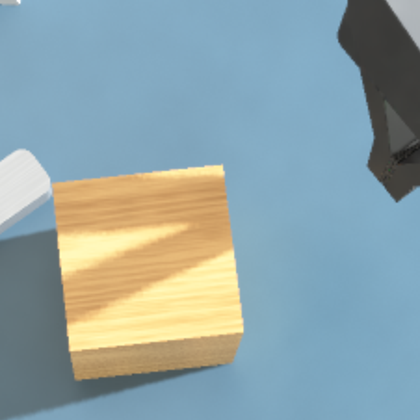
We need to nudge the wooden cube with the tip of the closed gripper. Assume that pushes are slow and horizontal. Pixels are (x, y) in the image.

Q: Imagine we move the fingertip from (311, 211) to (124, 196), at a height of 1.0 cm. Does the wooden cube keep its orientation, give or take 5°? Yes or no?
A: No
